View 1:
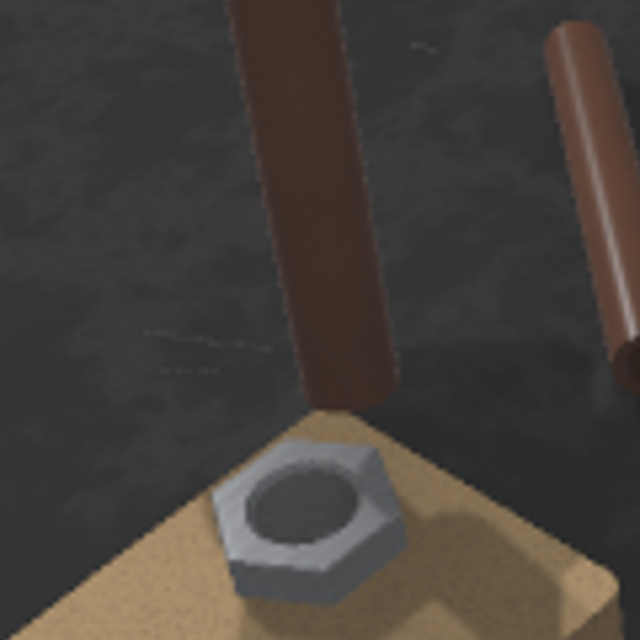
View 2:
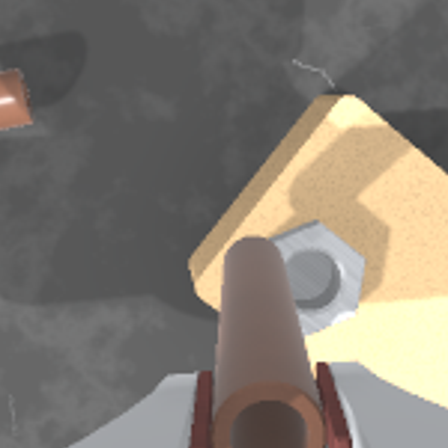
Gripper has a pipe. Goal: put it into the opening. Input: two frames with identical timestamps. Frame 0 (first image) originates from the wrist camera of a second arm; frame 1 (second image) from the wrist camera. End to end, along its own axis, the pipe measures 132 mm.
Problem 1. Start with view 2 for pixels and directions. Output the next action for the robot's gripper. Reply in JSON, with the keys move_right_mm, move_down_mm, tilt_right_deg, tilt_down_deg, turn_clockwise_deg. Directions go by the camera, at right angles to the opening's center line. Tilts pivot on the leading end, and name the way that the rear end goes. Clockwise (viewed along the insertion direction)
{"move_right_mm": 17.9, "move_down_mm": 7.2, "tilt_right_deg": 5, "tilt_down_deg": -1, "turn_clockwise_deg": 0}
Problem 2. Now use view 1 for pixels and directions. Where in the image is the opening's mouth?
(303, 501)
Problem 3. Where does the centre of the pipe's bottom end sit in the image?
(351, 384)
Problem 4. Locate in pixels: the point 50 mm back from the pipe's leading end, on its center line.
(303, 123)
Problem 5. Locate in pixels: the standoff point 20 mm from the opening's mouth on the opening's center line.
(281, 412)
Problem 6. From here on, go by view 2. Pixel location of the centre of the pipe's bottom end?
(253, 265)
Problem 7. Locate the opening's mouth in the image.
(311, 281)
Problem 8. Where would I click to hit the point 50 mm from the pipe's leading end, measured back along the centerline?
(257, 306)
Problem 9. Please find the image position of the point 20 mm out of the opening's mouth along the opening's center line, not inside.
(324, 295)
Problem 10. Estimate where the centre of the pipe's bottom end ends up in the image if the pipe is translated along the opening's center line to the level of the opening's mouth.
(249, 259)
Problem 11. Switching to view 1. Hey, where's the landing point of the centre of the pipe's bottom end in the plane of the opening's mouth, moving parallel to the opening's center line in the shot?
(361, 428)
